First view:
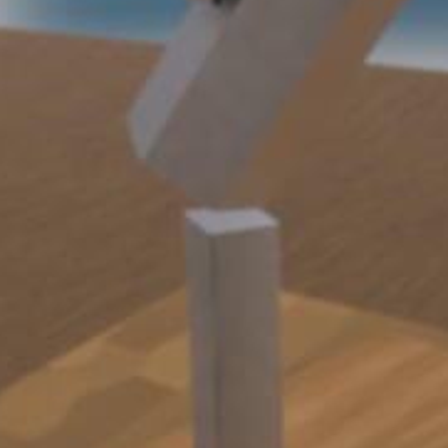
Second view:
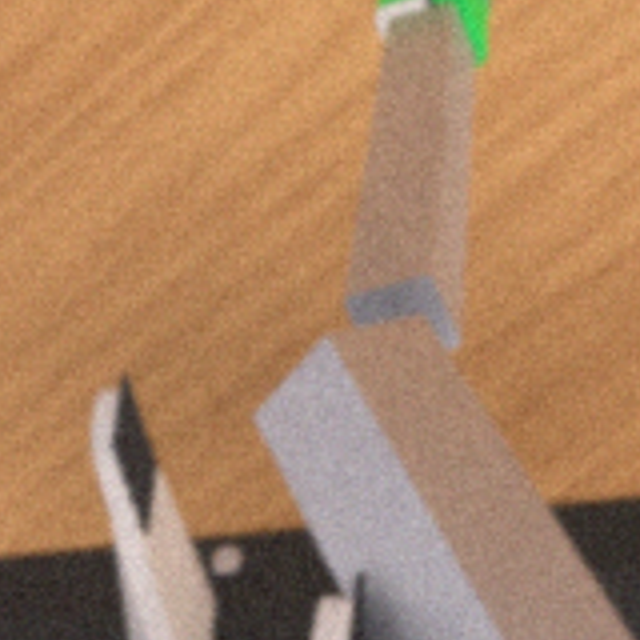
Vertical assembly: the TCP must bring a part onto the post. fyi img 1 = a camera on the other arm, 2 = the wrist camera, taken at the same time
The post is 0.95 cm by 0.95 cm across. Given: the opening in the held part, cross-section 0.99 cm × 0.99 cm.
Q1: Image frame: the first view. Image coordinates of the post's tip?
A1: [230, 217]

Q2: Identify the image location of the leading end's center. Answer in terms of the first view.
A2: [193, 164]

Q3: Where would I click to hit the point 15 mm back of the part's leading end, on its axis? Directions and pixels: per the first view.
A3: [253, 69]

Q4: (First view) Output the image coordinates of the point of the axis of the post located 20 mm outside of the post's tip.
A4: [225, 65]

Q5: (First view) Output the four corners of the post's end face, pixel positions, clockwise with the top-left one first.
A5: [182, 211], [249, 202], [280, 223], [209, 234]

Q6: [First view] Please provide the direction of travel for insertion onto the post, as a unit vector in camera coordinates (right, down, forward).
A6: [0.06, 0.98, 0.19]

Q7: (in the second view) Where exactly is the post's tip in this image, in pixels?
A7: [402, 322]

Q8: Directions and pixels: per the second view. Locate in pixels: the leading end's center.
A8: [351, 389]

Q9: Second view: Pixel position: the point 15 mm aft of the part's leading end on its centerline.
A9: [423, 515]

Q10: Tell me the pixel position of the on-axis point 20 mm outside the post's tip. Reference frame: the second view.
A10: [387, 473]

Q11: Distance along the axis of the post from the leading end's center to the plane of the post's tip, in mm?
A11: 8 mm

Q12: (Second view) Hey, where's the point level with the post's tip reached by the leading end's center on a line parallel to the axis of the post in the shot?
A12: [358, 334]

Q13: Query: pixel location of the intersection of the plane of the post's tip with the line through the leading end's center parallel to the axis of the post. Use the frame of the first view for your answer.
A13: [196, 222]

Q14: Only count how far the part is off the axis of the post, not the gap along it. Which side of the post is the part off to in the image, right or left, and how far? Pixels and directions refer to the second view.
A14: Left, 4 mm

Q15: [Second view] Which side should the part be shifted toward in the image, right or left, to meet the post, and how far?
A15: Right, 4 mm

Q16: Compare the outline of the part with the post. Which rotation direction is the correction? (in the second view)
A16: Counterclockwise

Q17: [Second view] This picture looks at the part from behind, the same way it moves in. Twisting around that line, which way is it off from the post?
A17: Clockwise.

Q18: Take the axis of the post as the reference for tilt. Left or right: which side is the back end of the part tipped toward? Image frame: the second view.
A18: Right

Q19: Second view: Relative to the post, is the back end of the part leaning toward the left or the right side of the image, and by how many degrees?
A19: Toward the right side, 32 degrees

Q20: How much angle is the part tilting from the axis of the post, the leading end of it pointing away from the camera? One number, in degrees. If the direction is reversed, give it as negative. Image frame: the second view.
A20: -9

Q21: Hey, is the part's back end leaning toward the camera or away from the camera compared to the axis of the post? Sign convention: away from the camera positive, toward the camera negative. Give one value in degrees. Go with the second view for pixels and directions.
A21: 9

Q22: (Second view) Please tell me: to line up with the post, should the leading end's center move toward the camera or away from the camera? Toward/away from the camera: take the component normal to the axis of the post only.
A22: toward

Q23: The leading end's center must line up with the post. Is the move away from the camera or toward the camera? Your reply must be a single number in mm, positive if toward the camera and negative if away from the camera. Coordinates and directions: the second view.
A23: 2

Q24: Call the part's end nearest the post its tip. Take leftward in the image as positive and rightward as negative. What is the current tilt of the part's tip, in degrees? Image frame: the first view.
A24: 31°

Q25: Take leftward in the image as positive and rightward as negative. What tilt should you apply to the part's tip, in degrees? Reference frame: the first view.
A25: -31°

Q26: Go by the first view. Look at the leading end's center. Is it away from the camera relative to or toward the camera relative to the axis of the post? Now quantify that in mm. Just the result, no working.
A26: 2 mm toward

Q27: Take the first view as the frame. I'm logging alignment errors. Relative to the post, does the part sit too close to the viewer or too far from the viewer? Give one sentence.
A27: It sits too close to the viewer.
